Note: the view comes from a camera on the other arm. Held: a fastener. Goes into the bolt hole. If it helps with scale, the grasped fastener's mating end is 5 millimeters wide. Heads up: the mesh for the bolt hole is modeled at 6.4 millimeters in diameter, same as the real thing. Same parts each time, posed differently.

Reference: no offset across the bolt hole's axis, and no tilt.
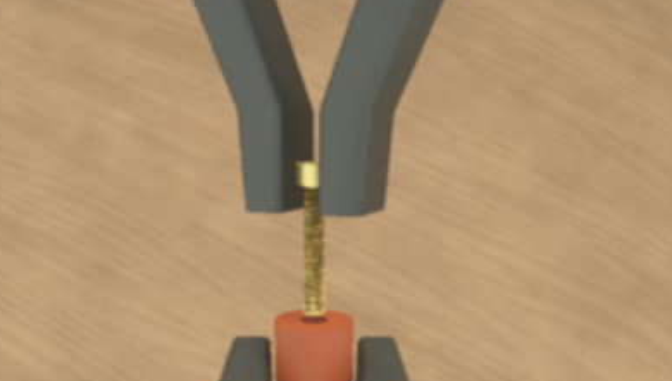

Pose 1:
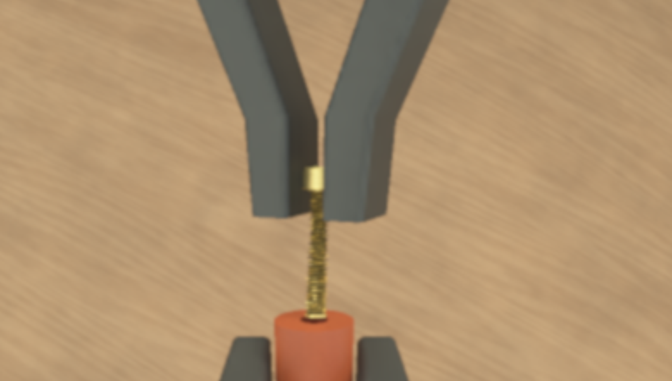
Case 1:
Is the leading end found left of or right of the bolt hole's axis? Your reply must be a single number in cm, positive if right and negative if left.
0.04
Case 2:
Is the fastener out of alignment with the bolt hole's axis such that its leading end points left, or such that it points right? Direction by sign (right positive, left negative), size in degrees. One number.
-2
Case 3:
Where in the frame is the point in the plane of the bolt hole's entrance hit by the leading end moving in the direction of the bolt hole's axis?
[315, 318]
